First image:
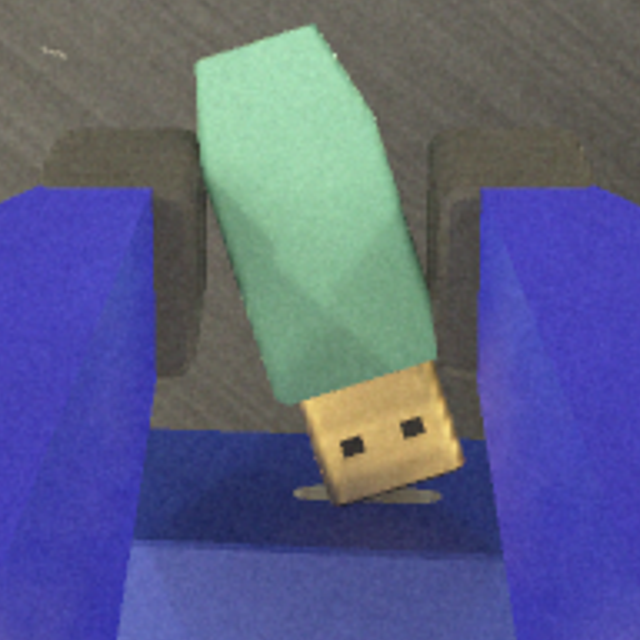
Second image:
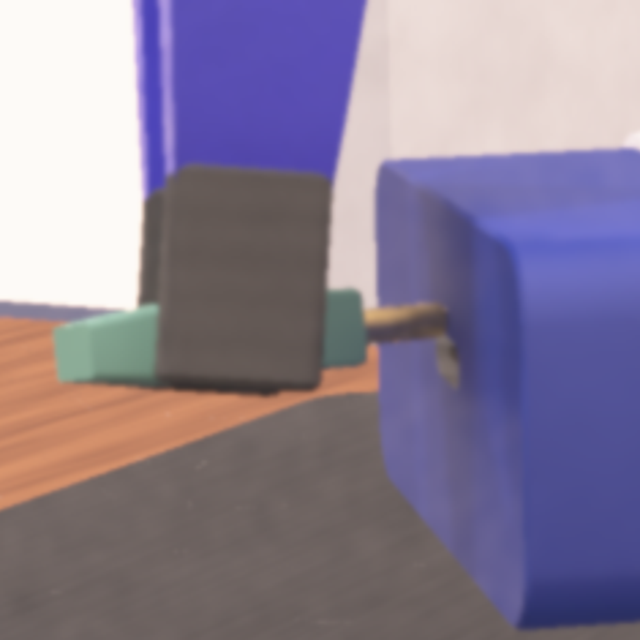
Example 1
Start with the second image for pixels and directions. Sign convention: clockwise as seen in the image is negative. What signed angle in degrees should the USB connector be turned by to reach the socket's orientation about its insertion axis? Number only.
-11.0
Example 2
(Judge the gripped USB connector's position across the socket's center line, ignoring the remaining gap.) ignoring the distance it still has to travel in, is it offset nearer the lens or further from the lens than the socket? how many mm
further from the lens, 1.9 mm
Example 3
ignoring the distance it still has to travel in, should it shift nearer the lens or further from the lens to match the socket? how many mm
nearer the lens, 1.9 mm
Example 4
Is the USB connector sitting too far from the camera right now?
Yes
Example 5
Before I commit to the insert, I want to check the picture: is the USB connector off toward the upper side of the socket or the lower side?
It's off toward the upper side in the picture.
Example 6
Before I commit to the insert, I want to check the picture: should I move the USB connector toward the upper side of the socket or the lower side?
Move it toward the lower side in the picture.
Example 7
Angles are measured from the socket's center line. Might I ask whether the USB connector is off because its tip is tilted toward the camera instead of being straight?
No
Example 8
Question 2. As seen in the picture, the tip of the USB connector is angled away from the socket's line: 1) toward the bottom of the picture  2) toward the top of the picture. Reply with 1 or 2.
2
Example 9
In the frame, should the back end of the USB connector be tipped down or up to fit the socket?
up
